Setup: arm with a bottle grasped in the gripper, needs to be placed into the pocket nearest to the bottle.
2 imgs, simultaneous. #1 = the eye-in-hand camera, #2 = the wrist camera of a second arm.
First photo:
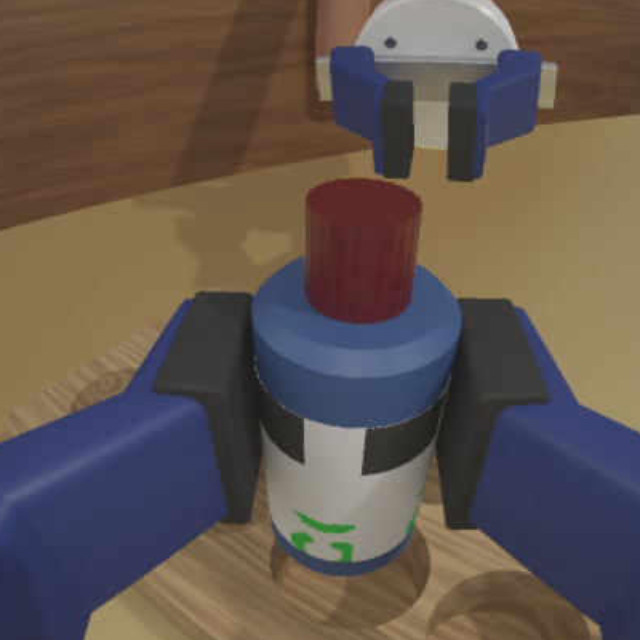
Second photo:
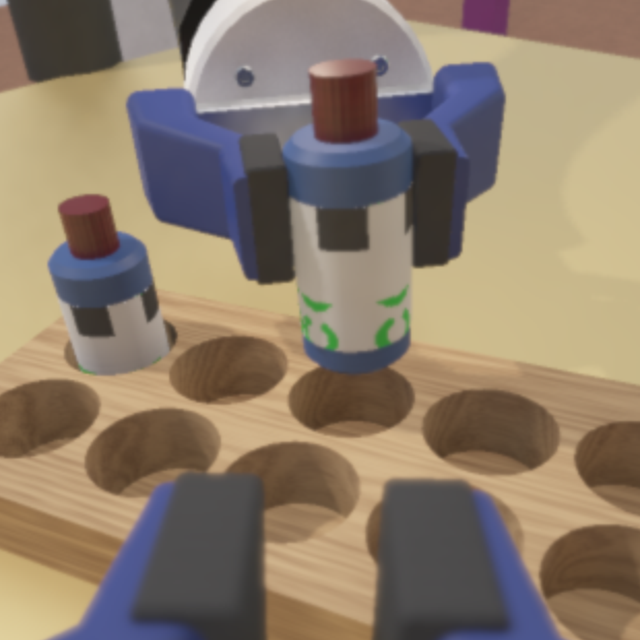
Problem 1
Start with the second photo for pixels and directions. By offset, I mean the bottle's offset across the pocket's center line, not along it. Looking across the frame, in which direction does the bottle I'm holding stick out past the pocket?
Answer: To the right.
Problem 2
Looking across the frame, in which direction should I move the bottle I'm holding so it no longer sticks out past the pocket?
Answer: To the left.
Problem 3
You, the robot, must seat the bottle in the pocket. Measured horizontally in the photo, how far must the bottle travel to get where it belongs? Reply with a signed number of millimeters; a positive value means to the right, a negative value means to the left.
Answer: -2 mm
